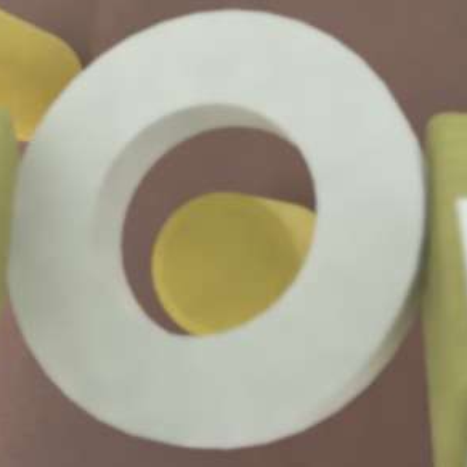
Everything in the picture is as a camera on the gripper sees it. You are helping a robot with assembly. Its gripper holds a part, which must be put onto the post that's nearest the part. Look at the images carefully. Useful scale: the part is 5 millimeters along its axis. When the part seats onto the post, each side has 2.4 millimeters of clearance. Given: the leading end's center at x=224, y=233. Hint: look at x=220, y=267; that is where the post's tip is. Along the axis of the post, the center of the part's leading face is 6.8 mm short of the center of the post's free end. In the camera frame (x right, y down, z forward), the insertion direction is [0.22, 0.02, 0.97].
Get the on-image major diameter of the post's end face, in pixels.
123

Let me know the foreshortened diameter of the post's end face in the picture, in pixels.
118

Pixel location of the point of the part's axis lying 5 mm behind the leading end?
x=201, y=217

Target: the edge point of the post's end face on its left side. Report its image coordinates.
x=161, y=266

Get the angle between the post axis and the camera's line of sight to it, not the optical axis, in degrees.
13

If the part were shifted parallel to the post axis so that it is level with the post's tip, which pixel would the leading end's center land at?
x=242, y=234

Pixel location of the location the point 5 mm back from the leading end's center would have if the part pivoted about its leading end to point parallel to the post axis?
x=209, y=233

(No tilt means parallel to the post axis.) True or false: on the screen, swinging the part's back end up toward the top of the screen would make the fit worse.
True

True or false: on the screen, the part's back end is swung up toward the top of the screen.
True

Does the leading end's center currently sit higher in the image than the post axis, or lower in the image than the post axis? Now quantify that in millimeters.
2.7 mm higher

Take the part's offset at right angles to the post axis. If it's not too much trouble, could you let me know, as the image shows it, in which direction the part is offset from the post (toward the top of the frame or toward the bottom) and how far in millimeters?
Toward the top of the frame, 2.7 mm

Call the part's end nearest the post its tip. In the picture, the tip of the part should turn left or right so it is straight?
left

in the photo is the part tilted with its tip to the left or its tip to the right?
right

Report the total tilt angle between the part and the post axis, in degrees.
15
